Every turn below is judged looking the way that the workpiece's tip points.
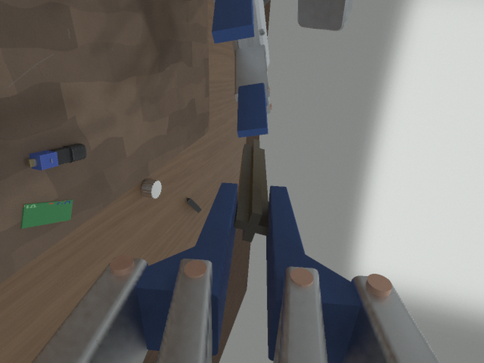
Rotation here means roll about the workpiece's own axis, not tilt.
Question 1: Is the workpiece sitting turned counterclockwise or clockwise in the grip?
Clockwise
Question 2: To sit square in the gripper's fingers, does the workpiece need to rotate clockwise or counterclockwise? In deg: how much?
Counterclockwise, 14 degrees
